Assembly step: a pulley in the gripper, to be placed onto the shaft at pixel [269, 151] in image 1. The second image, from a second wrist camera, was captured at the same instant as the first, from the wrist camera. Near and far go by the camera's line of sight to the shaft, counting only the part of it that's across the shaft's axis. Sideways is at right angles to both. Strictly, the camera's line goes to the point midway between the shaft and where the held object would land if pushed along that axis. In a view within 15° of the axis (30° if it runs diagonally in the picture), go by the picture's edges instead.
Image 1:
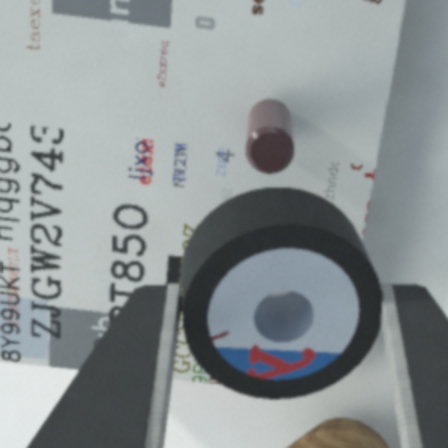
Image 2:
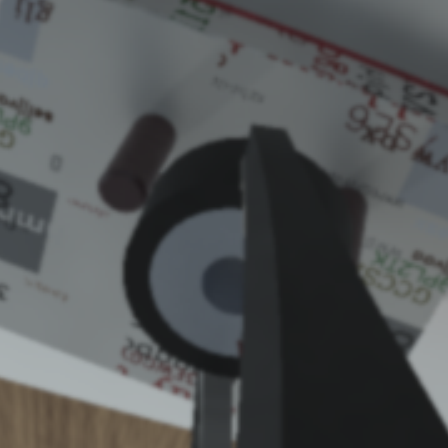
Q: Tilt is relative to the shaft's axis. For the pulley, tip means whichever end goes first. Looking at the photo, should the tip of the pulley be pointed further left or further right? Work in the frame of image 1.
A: It should be pointed further right.

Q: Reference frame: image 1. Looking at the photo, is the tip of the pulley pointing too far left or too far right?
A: It's pointing too far left.
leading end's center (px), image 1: [273, 271]
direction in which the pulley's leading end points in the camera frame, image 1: [-0.11, -0.49, 0.86]
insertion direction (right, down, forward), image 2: [0.20, -0.58, 0.79]
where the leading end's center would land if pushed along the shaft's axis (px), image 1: [273, 266]
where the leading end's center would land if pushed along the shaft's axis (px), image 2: [250, 225]
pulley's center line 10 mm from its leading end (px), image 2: [240, 265]
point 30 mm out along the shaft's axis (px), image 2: [55, 312]

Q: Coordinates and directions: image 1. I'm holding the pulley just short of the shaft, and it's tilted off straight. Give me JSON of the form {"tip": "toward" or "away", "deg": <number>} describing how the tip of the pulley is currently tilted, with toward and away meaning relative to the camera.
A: {"tip": "toward", "deg": 3}
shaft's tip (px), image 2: [120, 194]
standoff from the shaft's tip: 2 mm
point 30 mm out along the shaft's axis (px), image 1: [270, 217]
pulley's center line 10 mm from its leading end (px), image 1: [280, 299]

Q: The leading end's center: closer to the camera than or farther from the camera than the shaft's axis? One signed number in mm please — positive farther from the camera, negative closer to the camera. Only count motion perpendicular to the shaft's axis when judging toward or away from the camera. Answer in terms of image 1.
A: +21

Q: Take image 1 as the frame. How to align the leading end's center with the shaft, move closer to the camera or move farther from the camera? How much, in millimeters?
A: 21 mm closer
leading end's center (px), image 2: [247, 232]
